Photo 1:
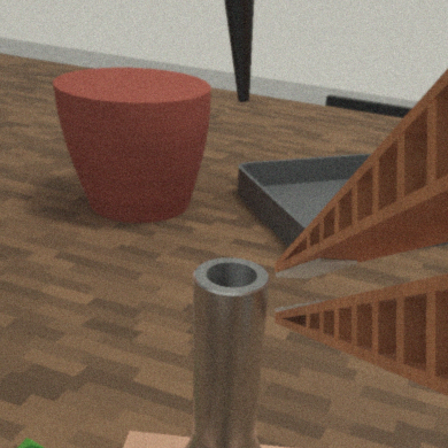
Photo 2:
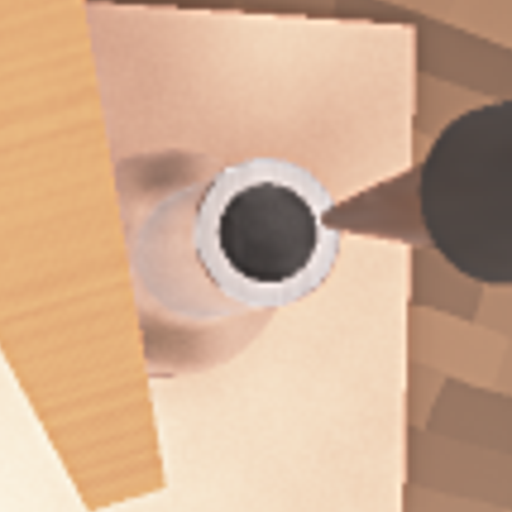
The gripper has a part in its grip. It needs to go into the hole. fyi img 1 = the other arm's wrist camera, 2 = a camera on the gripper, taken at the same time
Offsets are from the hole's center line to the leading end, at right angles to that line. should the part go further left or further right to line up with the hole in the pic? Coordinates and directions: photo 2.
further right

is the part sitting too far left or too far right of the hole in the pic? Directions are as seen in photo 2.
too far left

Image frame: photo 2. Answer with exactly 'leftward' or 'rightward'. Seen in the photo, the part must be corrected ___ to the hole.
rightward

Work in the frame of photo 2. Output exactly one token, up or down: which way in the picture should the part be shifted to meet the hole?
up

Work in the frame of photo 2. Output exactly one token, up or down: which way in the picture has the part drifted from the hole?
down

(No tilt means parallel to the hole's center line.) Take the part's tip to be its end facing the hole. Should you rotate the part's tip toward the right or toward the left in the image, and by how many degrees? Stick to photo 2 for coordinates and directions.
Toward the right, 6°

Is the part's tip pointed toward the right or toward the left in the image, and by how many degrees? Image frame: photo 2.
Toward the left, 6°

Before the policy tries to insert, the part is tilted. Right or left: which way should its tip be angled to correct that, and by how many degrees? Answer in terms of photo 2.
Right, 6 degrees
